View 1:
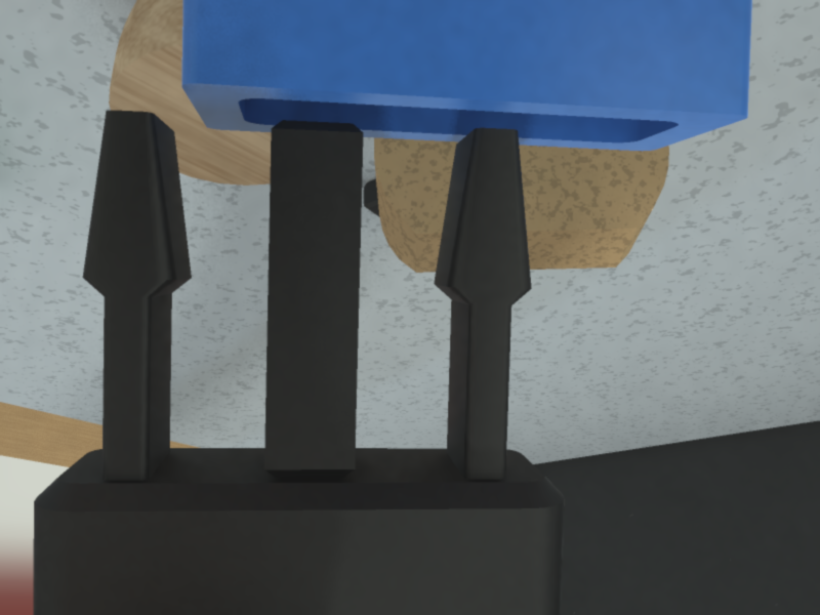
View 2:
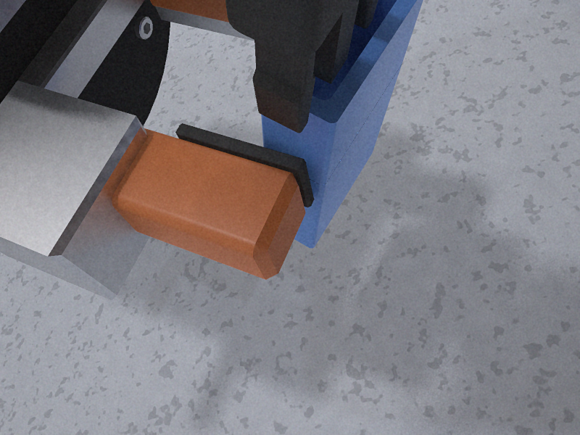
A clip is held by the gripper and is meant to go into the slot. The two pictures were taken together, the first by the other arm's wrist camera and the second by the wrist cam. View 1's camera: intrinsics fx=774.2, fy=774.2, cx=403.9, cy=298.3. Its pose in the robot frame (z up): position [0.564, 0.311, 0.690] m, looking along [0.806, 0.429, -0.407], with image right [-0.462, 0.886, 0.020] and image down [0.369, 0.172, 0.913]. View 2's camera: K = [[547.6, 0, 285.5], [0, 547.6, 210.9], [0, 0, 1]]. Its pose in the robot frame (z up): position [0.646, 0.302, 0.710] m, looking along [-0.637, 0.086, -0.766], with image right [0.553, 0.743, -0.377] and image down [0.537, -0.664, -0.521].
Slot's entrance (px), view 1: (457, 123)
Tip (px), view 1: (317, 130)
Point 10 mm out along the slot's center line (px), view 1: (452, 311)
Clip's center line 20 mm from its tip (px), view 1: (309, 515)
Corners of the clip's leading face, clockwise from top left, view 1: (103, 109), (519, 129), (492, 147), (134, 130)
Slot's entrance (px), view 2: (348, 28)
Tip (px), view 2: (317, 63)
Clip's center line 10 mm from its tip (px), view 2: (324, 6)
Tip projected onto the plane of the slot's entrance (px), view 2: (317, 67)
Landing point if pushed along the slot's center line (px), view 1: (318, 114)

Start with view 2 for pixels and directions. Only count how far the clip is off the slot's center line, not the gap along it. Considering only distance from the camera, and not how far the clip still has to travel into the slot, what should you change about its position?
Move it farther from the camera

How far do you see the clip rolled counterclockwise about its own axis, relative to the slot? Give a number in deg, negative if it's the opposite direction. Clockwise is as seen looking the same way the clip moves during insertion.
2

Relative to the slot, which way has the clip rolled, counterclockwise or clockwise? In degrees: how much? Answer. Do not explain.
Counterclockwise, 2°

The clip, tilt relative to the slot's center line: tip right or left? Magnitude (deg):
Left, 1°

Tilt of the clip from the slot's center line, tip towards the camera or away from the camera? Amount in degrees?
0°

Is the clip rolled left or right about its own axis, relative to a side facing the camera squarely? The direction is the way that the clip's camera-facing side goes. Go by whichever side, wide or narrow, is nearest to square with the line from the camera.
Left
